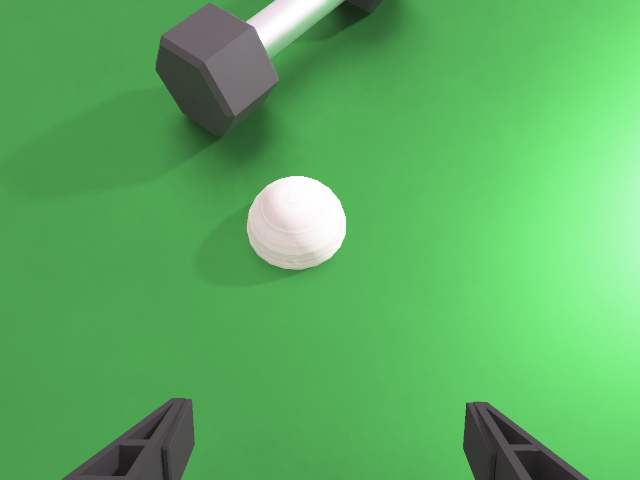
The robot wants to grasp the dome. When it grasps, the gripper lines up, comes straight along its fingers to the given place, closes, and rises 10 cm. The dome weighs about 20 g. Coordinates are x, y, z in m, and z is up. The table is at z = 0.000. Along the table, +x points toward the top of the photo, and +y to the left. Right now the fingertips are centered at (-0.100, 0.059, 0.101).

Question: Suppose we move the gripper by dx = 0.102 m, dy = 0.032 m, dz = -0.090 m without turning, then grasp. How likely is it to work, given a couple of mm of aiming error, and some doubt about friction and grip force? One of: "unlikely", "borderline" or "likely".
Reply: unlikely

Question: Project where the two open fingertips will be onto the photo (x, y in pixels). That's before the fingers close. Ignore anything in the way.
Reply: (193, 244) and (325, 245)
